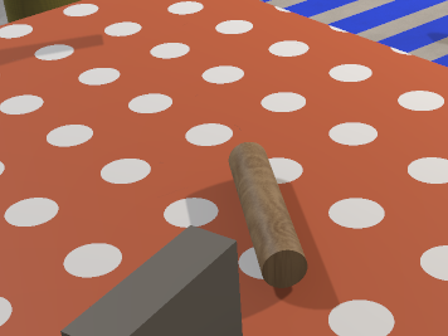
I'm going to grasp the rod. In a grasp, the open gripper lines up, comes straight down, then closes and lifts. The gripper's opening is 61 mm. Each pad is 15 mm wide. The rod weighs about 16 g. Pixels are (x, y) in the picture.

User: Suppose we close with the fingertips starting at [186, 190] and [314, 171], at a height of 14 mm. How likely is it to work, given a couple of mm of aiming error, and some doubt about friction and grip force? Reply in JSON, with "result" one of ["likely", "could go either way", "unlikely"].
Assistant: {"result": "could go either way"}
